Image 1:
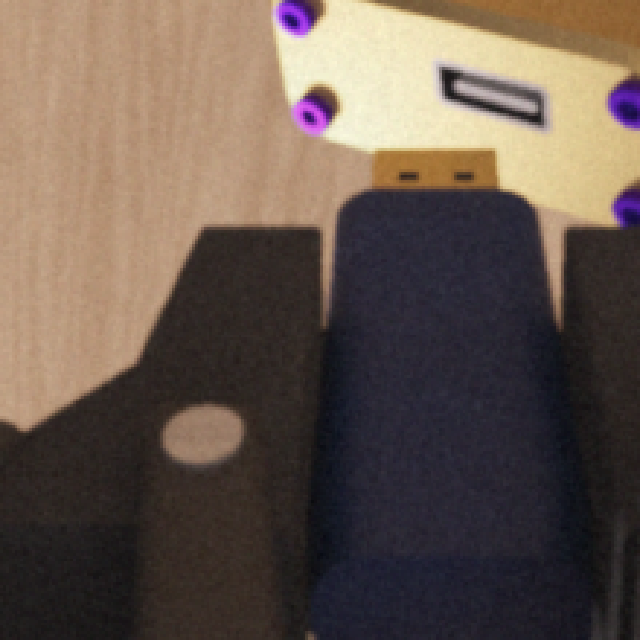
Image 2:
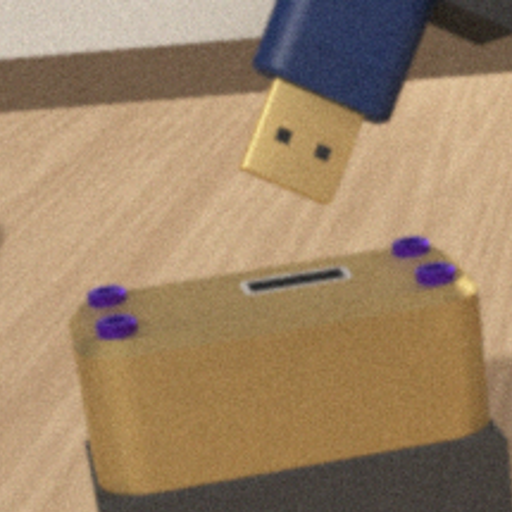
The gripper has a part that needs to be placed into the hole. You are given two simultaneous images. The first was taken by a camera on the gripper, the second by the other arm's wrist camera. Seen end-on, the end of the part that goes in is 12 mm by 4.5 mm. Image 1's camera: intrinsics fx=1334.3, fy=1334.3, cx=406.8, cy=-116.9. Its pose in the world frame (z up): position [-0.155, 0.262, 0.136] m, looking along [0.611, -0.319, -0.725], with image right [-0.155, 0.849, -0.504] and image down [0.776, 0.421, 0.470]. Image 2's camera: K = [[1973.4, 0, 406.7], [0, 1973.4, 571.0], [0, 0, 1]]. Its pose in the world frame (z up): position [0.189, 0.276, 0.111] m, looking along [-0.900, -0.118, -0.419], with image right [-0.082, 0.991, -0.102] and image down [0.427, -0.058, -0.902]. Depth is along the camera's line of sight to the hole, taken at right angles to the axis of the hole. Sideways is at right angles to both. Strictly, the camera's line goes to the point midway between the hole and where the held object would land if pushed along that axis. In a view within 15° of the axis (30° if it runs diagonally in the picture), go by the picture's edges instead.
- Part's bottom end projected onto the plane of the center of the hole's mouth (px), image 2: (296, 280)
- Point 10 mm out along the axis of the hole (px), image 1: (445, 154)
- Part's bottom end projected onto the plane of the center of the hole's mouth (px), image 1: (491, 95)
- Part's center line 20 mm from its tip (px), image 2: (342, 36)
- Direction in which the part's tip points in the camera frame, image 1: [0.00, -0.31, 0.95]
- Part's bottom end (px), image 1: (434, 167)
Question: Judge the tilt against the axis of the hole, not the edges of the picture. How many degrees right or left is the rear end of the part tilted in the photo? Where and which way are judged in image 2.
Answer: 29.0° right.
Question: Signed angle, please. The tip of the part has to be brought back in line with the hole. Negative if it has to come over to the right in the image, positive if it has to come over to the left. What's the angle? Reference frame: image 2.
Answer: -29.0°
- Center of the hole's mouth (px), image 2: (296, 280)
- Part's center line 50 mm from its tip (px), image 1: (450, 573)
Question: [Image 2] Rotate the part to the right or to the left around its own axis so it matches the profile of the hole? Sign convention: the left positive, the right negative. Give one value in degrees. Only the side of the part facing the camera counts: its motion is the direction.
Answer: -3.1
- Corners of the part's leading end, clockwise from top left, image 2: (237, 169), (241, 168), (330, 206), (324, 206)
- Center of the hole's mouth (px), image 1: (491, 95)
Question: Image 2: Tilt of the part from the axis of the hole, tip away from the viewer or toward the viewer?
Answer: Toward
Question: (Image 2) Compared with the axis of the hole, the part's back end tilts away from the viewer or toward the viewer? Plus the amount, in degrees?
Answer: Away, 17.6 degrees
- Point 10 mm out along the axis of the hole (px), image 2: (286, 203)
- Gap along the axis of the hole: 12.1 mm
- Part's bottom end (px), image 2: (283, 187)
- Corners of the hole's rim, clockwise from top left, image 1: (437, 63), (543, 91), (545, 128), (442, 99)
